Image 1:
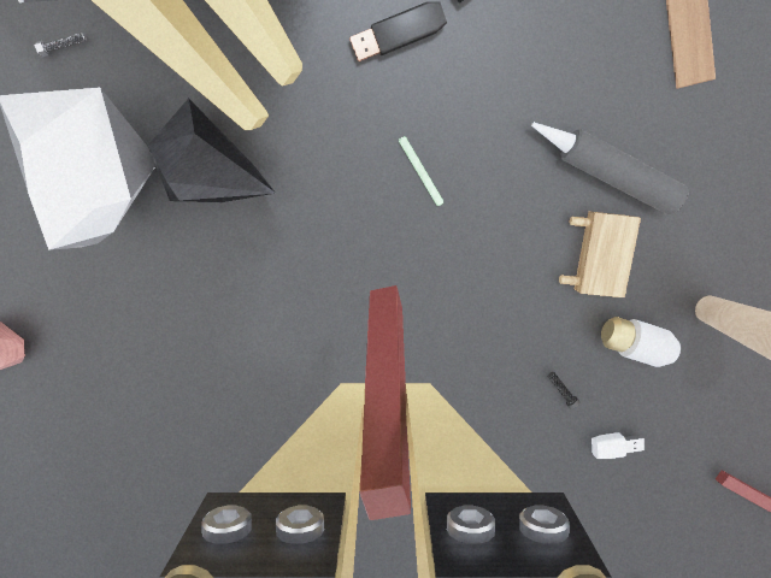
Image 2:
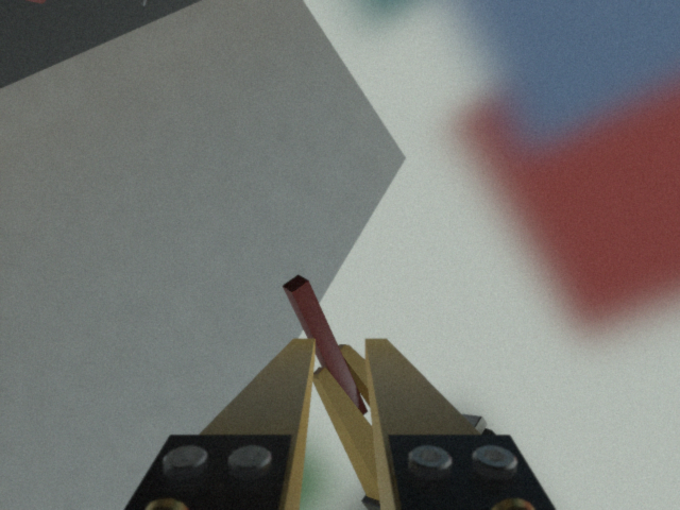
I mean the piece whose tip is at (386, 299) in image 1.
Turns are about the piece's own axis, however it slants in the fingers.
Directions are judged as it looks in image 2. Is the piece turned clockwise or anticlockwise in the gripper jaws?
clockwise
